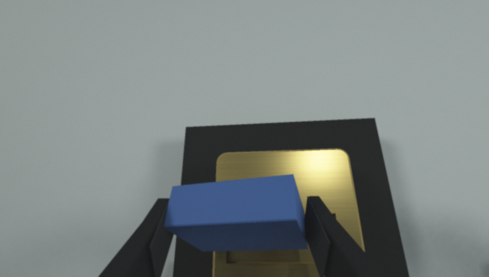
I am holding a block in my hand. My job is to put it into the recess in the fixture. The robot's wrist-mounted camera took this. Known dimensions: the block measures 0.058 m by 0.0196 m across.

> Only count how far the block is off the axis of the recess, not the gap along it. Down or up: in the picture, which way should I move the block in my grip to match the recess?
down

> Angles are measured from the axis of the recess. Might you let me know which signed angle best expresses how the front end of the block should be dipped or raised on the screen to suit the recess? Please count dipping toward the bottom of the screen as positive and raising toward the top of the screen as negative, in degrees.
-16°

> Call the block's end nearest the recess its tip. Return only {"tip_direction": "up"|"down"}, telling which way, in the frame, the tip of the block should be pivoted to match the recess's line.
{"tip_direction": "up"}

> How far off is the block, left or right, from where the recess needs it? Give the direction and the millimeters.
15.9 mm left

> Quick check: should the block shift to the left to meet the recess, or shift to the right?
It should shift to the right.

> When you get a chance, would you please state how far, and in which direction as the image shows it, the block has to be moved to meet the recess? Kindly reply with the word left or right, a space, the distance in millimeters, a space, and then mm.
right 15.9 mm

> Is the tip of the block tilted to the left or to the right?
The tip is tilted to the right.
